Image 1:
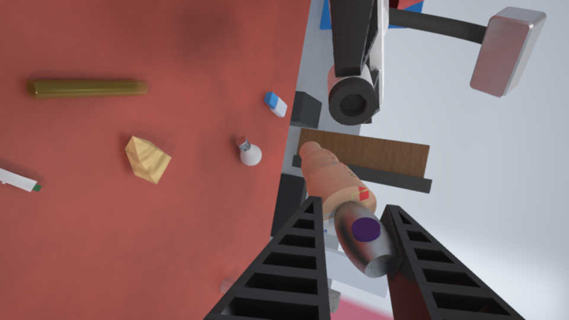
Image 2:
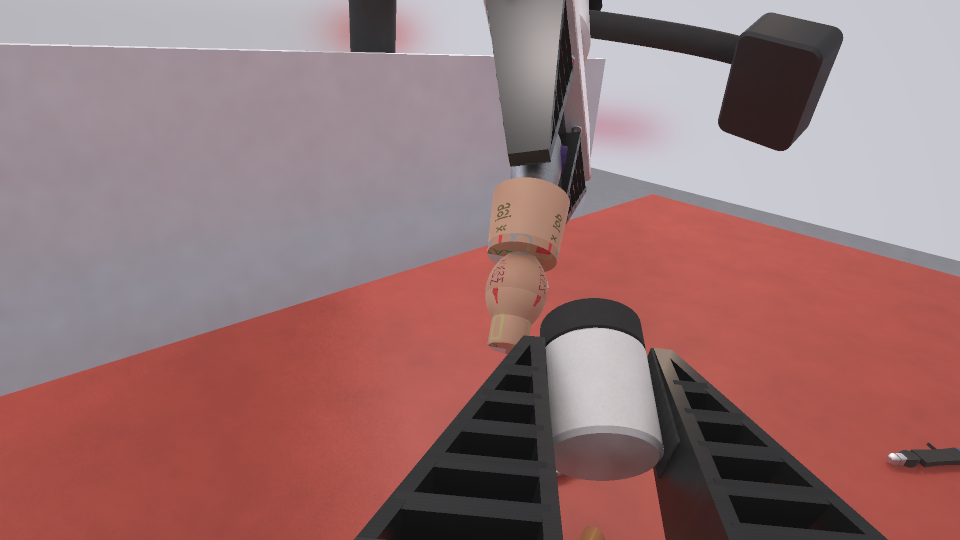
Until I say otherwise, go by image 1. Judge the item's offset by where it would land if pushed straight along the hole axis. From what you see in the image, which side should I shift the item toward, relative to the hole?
The right

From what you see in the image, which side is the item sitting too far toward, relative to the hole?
The left

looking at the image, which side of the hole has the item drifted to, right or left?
left

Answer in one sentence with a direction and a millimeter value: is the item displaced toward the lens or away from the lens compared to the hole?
It is displaced 22 mm away from the lens.

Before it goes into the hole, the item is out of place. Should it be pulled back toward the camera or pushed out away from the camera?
Pulled back

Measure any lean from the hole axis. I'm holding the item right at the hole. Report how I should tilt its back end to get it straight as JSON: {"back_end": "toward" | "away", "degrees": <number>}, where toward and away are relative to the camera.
{"back_end": "away", "degrees": 7}

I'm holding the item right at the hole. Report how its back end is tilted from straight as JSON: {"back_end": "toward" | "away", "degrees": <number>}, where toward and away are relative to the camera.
{"back_end": "toward", "degrees": 7}

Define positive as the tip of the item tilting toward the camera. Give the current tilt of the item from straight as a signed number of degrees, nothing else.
-7

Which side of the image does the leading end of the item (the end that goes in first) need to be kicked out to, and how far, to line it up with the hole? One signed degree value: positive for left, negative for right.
-19°
